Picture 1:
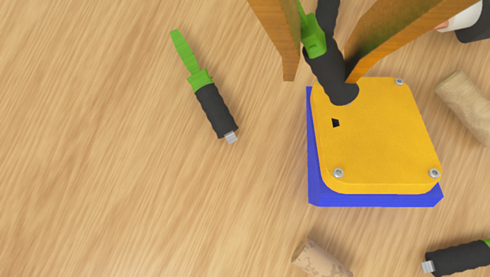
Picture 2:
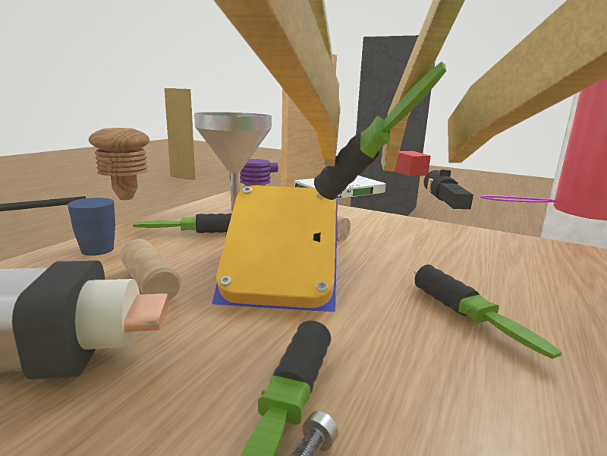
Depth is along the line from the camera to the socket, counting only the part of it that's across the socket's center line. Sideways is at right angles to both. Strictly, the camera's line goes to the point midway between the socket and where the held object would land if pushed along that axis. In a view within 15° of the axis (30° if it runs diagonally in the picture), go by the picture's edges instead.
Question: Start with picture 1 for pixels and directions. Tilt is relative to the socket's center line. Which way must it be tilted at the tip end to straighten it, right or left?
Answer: left

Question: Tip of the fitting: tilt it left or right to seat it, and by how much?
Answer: Left by 30°

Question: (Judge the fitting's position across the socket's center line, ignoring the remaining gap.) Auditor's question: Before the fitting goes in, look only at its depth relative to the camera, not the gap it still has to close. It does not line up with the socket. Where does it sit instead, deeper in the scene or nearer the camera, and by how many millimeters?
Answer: Nearer the camera, 6.1 mm

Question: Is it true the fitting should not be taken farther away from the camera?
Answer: No

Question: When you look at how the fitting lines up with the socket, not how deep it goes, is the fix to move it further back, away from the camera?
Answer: Yes

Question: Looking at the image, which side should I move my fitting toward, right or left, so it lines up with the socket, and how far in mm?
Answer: Left, 2.6 mm

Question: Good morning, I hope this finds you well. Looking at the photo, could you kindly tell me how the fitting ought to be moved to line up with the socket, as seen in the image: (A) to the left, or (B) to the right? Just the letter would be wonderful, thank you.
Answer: A

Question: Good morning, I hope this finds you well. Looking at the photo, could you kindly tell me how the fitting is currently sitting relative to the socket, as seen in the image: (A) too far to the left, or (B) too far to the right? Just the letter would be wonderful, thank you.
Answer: B
